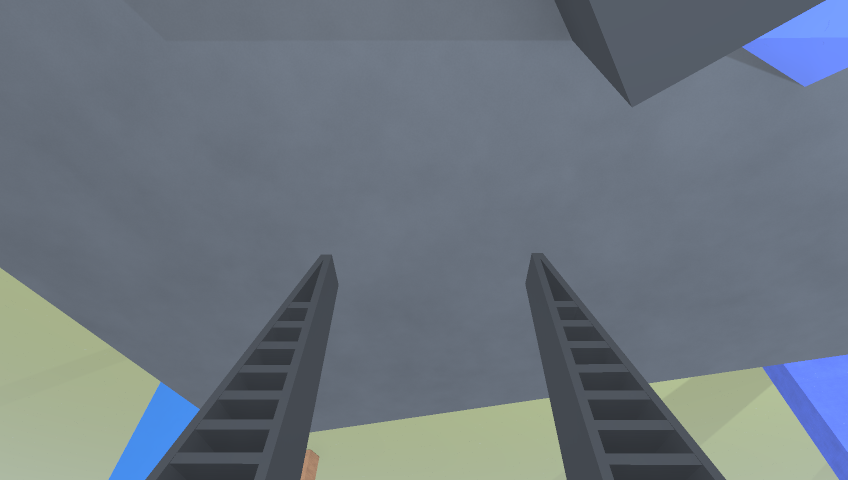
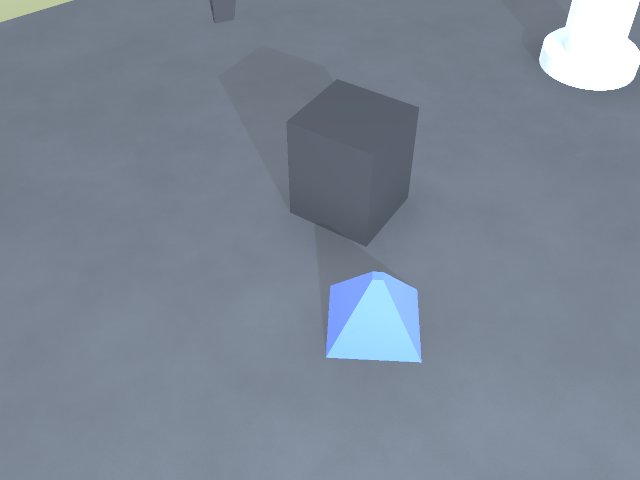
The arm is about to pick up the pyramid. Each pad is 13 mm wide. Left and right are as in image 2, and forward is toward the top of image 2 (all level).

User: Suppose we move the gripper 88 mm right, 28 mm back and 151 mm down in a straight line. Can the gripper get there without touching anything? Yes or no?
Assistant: No
